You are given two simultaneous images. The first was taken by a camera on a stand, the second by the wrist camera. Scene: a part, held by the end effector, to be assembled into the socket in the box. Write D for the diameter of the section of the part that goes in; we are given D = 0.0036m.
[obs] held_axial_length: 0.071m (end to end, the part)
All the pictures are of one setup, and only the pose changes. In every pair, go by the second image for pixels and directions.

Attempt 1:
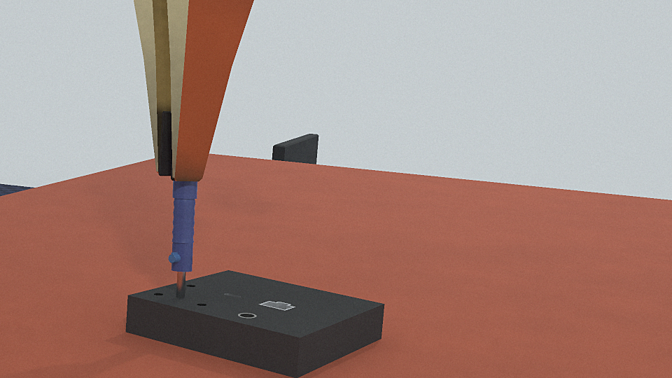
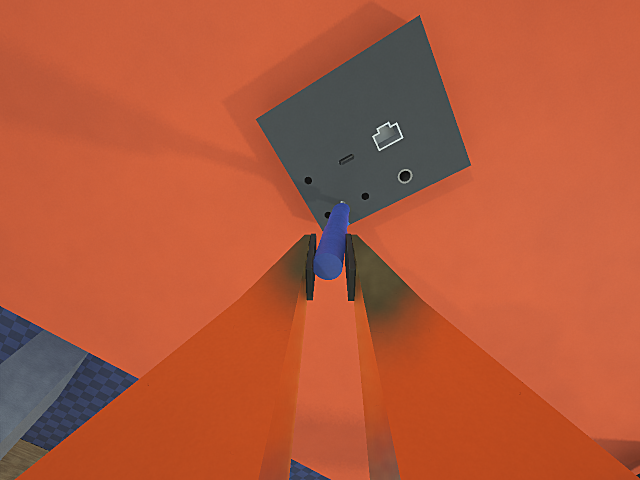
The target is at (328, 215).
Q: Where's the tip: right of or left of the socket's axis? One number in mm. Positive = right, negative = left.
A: 8.2

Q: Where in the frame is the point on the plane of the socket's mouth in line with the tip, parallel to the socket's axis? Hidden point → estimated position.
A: (342, 203)

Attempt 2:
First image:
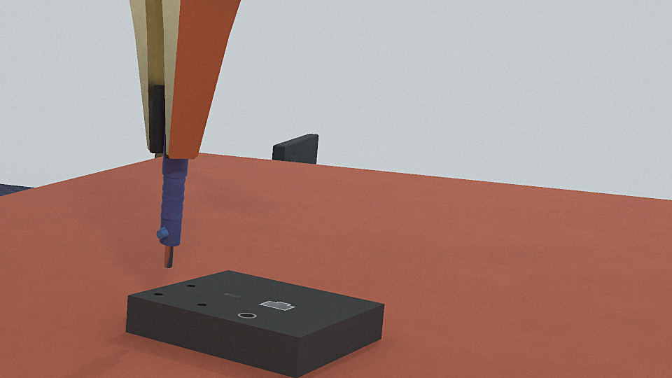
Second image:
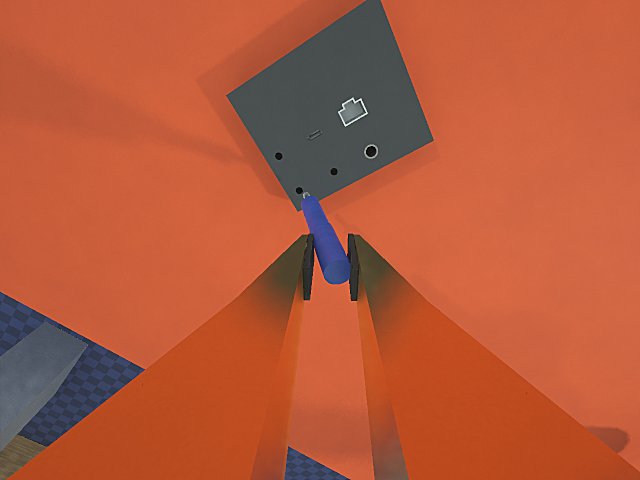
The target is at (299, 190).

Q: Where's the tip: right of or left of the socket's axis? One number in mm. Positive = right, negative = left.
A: 4.4

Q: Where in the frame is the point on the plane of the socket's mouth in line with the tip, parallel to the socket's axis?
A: (307, 188)

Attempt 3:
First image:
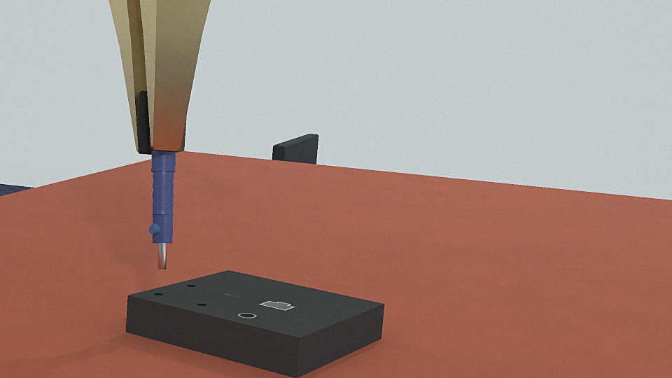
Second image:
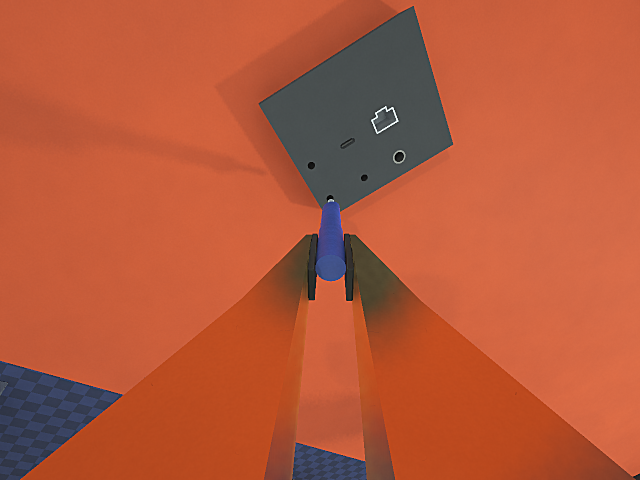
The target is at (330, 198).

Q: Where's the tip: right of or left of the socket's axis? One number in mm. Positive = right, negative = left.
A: -1.9

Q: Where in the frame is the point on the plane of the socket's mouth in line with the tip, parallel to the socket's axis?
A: (327, 196)

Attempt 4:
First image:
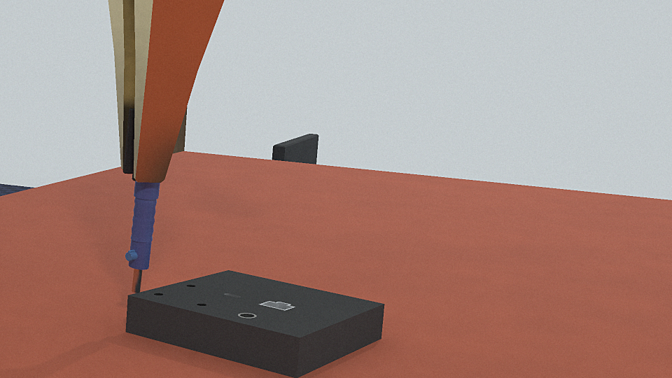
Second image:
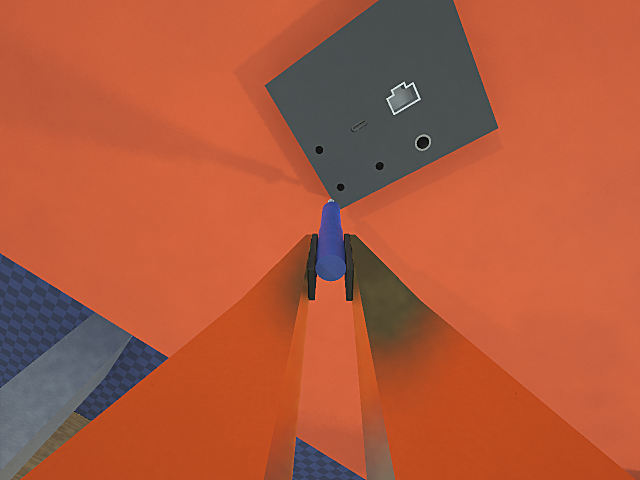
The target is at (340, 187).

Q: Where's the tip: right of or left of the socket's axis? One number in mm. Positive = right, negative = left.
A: -2.6

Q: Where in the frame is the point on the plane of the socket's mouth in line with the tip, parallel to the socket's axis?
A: (331, 201)
